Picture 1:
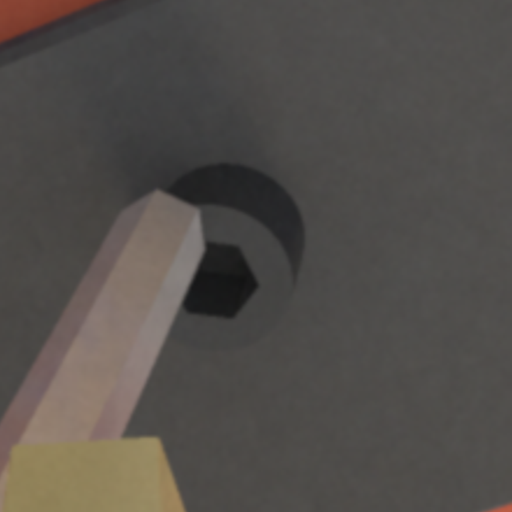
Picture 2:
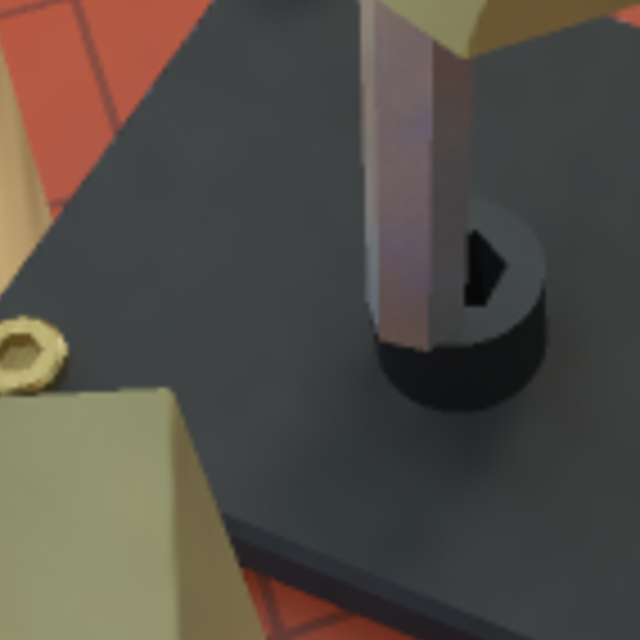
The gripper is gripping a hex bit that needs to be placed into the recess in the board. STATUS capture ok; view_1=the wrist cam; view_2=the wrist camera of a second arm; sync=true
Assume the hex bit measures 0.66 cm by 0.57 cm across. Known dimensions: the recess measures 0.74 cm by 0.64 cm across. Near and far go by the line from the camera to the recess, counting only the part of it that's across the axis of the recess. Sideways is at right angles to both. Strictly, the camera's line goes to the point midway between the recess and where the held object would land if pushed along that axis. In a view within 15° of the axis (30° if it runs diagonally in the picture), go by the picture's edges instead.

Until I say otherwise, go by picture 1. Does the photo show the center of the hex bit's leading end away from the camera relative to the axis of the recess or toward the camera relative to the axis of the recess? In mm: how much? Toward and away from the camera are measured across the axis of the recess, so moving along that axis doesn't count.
Toward, 4 mm

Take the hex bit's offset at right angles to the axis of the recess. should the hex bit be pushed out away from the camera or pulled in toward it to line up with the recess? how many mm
pushed out away from the camera, 4 mm

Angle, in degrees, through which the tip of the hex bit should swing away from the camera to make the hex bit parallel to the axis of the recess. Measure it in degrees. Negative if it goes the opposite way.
4

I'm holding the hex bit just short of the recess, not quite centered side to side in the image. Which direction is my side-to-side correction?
Rightward.

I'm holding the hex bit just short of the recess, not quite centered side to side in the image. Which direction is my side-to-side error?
Leftward.

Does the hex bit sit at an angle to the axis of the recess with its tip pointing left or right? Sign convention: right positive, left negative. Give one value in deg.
1

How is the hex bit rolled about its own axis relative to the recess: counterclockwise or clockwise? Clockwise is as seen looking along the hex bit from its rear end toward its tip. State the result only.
Clockwise

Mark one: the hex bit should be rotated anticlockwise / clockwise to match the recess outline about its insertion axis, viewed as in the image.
anticlockwise
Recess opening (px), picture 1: (212, 279)
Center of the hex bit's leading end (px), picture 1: (164, 227)
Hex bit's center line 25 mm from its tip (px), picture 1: (72, 409)
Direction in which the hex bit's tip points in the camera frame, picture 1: [0.07, -0.51, 0.86]
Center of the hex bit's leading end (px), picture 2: (415, 314)
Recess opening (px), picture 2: (455, 269)
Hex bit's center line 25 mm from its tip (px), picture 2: (416, 71)
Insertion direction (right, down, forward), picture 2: [-0.01, 0.56, 0.83]
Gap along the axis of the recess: 3 mm
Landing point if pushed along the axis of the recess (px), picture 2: (418, 341)
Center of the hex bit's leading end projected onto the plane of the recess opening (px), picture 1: (172, 210)
